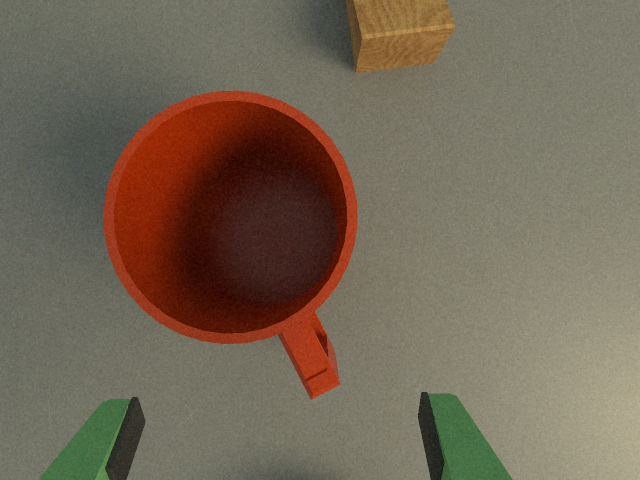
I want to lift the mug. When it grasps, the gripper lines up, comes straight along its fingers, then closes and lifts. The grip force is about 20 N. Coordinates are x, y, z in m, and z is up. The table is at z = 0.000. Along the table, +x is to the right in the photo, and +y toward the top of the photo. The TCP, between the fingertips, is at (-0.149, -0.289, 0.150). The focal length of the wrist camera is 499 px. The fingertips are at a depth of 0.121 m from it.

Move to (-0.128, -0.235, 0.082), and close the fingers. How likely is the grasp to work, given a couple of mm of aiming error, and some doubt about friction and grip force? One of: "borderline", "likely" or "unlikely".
likely
